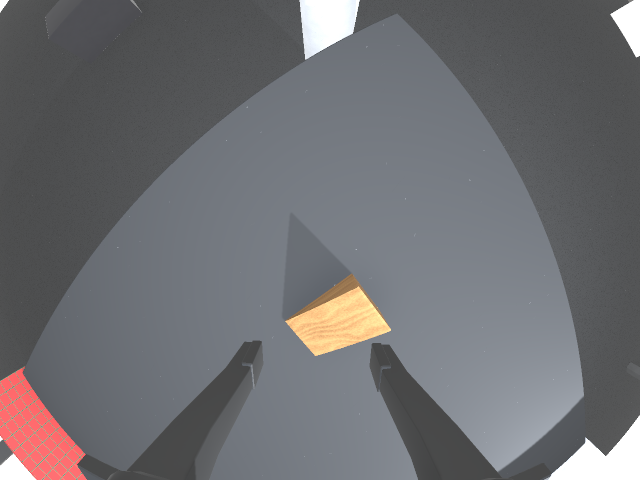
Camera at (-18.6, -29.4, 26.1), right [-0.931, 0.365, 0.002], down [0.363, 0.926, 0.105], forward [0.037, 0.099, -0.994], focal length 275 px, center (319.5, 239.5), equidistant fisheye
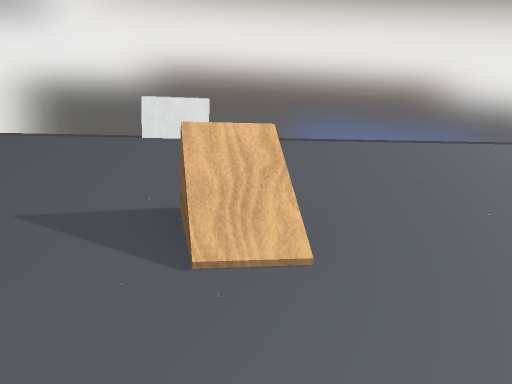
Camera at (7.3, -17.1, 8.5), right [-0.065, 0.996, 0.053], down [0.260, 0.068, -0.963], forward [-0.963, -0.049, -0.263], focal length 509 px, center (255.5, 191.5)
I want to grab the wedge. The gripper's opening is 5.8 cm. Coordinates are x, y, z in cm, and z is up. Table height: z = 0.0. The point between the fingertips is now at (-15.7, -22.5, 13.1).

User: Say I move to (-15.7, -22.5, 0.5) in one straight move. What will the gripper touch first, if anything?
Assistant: The wedge

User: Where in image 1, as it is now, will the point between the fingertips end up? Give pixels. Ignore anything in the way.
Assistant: (317, 290)
